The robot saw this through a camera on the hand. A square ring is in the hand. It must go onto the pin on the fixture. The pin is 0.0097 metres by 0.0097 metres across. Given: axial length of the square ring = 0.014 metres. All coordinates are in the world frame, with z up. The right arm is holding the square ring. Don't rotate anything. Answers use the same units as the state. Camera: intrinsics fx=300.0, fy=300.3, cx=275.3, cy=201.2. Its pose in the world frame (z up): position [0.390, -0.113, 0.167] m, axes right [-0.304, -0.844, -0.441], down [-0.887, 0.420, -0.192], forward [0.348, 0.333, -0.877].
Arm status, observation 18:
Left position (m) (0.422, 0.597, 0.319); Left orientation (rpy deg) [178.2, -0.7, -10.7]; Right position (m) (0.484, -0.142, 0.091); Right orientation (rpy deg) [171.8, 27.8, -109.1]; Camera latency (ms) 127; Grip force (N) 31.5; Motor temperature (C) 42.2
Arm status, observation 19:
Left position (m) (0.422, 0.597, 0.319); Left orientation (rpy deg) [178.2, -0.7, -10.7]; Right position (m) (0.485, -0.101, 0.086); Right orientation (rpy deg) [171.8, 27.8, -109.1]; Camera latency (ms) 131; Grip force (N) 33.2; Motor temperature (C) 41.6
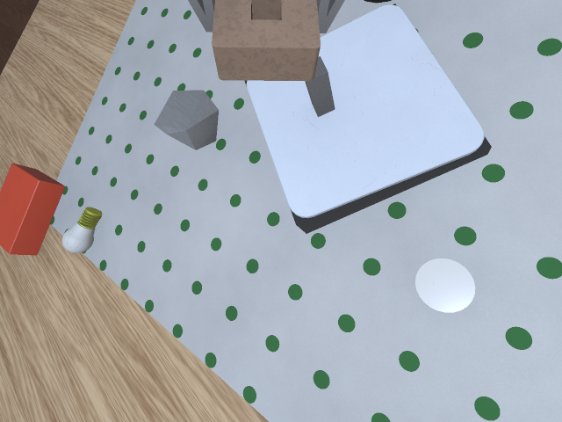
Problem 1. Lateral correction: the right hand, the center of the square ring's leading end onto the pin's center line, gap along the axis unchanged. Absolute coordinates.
(0.485, -0.116, 0.083)
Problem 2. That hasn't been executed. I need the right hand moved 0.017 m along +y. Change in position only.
(0.000, 0.017, 0.000)
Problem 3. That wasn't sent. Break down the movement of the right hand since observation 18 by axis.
(0.001, 0.041, -0.005)
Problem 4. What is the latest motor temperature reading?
41.6 C
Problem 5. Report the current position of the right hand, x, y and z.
(0.485, -0.101, 0.086)
